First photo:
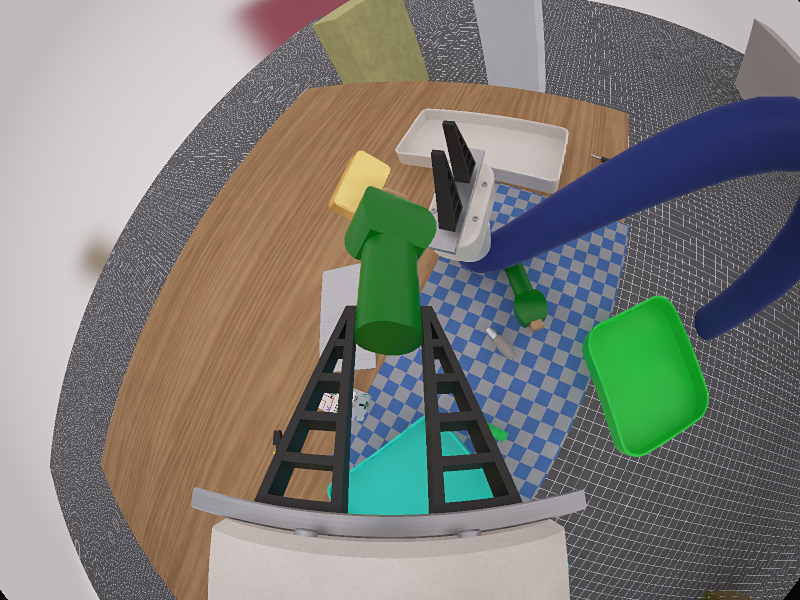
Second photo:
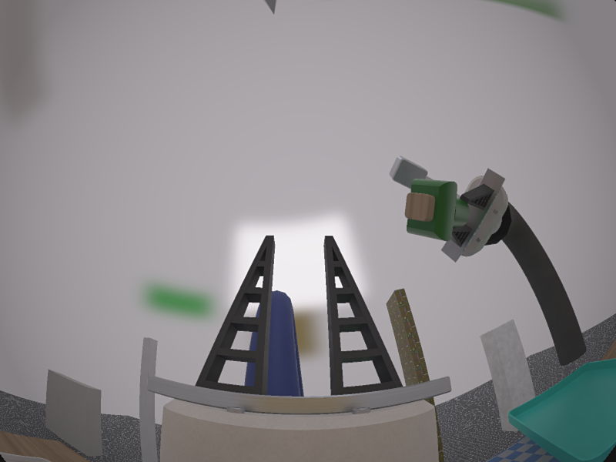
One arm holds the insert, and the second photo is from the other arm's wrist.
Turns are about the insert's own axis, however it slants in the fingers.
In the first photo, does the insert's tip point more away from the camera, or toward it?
away

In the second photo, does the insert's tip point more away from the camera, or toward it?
toward

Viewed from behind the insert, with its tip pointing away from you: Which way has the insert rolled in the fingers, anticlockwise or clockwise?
clockwise
